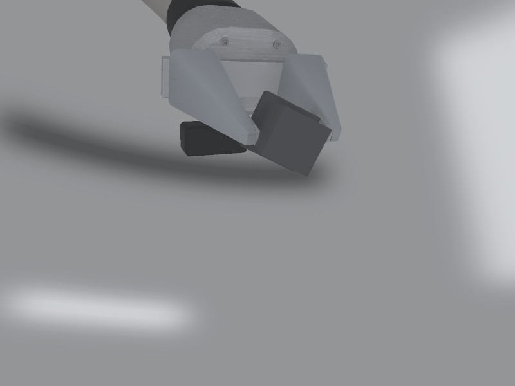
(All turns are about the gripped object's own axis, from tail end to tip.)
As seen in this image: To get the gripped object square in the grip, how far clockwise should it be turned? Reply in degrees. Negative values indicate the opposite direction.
-25.9
